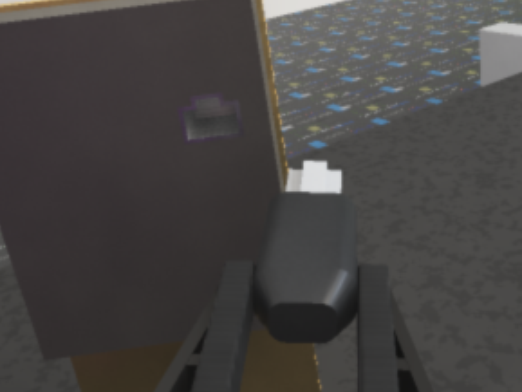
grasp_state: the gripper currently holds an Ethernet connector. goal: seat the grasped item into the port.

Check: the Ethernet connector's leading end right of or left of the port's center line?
Right
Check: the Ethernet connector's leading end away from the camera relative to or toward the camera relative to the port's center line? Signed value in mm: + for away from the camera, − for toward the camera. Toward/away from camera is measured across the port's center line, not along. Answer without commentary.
10
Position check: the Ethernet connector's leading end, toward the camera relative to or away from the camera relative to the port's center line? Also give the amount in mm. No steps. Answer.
Away, 10 mm
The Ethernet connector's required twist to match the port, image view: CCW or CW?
CCW
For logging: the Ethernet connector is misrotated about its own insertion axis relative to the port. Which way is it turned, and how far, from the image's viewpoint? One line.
clockwise 7 degrees
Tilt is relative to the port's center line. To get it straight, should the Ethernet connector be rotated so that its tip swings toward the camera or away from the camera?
Away from the camera
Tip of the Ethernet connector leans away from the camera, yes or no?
No
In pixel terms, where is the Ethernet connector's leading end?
[315, 182]
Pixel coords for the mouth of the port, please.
[211, 122]
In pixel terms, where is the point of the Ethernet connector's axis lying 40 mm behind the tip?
[304, 300]
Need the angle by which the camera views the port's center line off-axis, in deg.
20°
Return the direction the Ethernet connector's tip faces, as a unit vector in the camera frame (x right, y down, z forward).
[0.02, -0.47, 0.88]
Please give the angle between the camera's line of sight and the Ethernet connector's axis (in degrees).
31°
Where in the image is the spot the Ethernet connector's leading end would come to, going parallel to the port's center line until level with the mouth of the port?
[313, 166]
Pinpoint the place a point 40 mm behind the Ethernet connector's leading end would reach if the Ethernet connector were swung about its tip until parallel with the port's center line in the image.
[327, 278]
